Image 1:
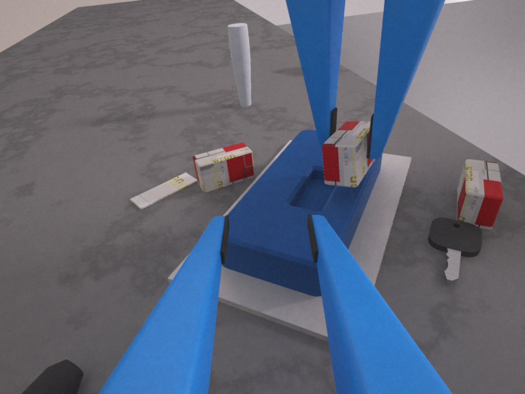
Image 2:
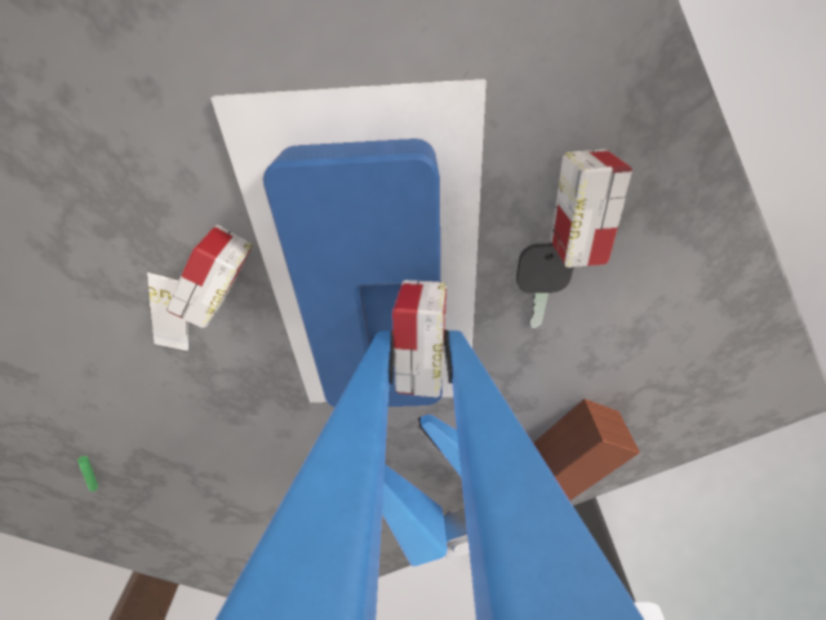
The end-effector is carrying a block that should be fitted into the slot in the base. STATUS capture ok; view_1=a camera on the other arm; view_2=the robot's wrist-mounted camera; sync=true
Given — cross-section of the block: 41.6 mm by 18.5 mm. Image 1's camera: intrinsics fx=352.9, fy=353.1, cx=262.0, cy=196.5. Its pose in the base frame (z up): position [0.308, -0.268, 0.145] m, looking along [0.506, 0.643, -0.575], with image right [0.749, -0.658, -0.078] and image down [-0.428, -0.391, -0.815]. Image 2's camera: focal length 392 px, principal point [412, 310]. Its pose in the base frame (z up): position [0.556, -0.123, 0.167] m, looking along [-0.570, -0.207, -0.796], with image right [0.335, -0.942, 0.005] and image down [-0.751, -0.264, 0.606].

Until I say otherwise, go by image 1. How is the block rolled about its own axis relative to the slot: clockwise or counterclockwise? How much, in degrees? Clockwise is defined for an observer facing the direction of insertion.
Clockwise, 2 degrees
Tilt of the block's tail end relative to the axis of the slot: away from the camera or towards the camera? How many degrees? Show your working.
Leading end at [351, 171]
20 mm back along its center line: [350, 138]
If it were straight, that would be at [354, 140]
The difference has a component of 2.1 px away from the camera
At about 0.82 px/mm, that's 2.1 / 0.82 = 2.6 mm
Its tail end leans asin(2.6 / 20) = 7° that way, so its leading end points towards the camera
So: Away, 7 degrees
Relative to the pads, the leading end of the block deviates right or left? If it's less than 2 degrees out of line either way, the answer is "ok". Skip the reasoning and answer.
Right
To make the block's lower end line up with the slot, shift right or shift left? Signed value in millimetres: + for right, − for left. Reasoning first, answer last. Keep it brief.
Leading end at [351, 171], slot at [316, 186]
Gap along the axis ≈ 9.5 mm
Pushed straight in, it lands at [350, 185]
Its miss has a component of 33.8 px right
Scale that way ≈ 1.71 px/mm
Offset = 33.8 / 1.71 = 19.8 mm
So: -19.8
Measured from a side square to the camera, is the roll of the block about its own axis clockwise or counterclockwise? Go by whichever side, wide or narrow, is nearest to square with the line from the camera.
Clockwise
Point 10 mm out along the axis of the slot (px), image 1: [316, 172]
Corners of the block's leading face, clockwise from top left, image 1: [347, 157], [374, 159], [355, 187], [325, 185]
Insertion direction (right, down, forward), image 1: [0.08, 0.81, 0.57]
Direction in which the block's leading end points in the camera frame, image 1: [0.15, 0.88, 0.45]
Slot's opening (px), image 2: [384, 324]
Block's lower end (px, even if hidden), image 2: [424, 323]
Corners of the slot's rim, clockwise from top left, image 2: [358, 288], [401, 286], [407, 356], [369, 358]
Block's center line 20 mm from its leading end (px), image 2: [418, 351]
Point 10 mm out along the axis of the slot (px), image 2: [383, 339]
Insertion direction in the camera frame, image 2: [0.00, -0.61, 0.80]
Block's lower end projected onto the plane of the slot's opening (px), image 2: [423, 309]
